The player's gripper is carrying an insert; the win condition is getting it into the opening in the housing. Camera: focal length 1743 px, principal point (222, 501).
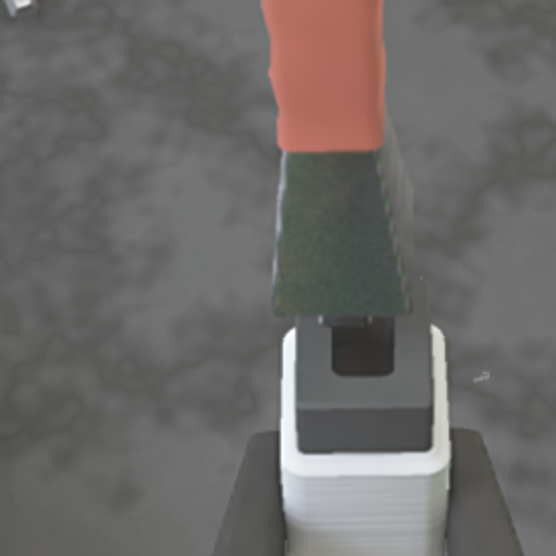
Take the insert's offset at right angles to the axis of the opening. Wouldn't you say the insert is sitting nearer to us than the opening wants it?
No
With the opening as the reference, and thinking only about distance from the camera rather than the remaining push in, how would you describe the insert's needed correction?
Closer to the camera
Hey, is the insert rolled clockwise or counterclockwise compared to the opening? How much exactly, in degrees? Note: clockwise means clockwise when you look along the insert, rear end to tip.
Clockwise, 2 degrees
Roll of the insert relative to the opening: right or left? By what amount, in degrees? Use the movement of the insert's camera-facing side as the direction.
Left, 2 degrees
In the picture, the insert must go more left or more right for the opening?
More right
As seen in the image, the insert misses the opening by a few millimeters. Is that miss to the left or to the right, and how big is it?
To the left, 1.4 mm
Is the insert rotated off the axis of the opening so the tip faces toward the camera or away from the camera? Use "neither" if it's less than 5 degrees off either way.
Away
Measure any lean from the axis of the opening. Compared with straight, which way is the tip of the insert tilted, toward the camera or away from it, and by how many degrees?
Away from the camera, 10°
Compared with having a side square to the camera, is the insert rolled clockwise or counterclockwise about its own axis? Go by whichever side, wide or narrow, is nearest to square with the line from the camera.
Clockwise
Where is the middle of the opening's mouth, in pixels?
(363, 338)
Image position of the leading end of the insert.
(346, 291)
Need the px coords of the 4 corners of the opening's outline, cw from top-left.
(331, 302), (394, 301), (396, 376), (331, 377)
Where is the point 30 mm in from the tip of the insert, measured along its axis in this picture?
(329, 58)
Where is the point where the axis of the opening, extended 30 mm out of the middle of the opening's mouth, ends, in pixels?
(360, 66)
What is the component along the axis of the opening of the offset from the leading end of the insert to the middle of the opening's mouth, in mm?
2.9 mm
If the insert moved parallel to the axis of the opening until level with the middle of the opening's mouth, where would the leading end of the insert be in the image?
(347, 313)
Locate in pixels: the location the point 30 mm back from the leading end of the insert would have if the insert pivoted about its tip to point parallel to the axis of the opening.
(340, 10)
